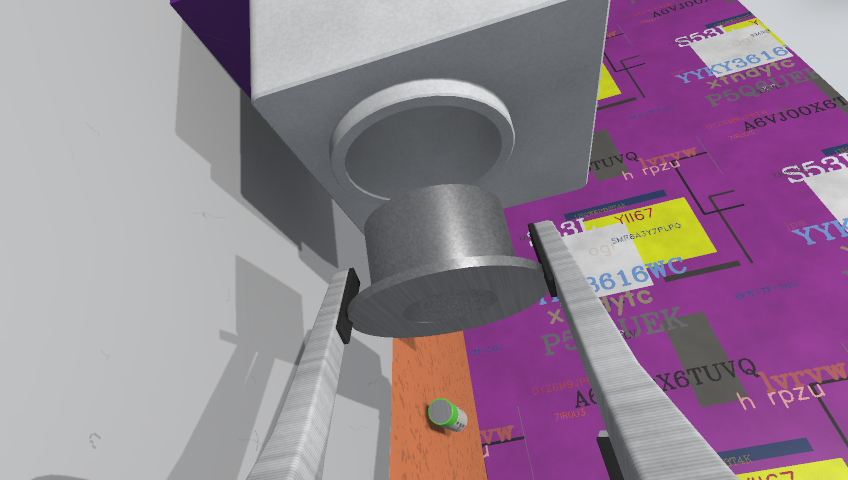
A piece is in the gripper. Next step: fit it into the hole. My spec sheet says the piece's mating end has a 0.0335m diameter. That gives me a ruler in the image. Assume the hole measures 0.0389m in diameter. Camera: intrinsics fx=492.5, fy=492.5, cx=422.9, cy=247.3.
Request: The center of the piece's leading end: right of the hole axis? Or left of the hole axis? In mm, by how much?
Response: Left, 0.6 mm

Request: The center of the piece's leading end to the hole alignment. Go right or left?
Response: Right

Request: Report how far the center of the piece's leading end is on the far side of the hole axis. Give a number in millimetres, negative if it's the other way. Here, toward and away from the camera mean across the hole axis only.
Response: 4.3

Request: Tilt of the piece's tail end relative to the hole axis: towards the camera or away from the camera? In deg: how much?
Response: 0°
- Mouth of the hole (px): (424, 160)
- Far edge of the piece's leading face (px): (438, 249)
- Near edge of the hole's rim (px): (414, 108)
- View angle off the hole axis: 55°
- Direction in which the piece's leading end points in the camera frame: [-0.17, -0.90, 0.41]
